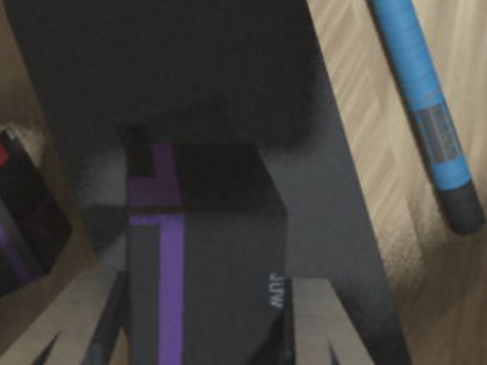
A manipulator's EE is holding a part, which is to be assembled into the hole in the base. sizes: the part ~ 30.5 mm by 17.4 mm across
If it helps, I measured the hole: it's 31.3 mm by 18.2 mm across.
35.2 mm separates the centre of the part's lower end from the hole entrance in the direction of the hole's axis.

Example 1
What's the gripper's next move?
Swing the part's rear end 10° left, pivoting on its leading end. Roll it 19° counterclockwise, as seen from its rear end. Move the part 6 mm away from the camera. Then guide it straight in.

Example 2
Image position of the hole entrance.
(198, 194)

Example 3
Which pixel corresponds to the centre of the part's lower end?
(189, 245)

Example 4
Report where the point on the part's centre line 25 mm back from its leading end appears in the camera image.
(207, 339)

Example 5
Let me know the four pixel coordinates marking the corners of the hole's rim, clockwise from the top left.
(124, 130), (220, 102), (269, 256), (177, 281)

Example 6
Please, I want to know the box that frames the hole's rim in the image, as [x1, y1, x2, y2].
[124, 102, 269, 281]

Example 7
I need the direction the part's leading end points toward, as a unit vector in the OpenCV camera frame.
[-0.16, -0.23, 0.96]

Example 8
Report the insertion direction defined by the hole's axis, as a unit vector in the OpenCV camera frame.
[0.02, -0.23, 0.97]

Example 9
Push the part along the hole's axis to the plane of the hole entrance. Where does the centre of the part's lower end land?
(207, 163)

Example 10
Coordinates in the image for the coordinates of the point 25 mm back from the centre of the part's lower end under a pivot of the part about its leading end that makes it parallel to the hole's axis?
(168, 339)
